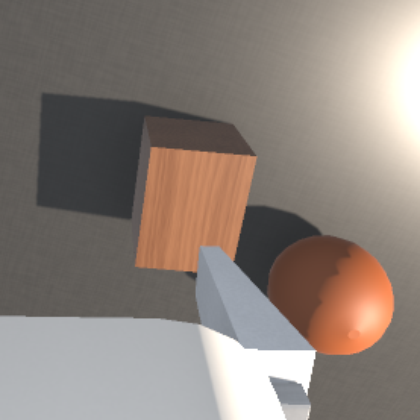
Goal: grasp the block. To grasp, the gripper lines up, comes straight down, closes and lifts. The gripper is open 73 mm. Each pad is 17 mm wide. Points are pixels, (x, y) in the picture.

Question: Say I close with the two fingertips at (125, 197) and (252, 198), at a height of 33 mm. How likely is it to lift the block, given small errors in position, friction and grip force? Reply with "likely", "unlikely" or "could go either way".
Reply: likely
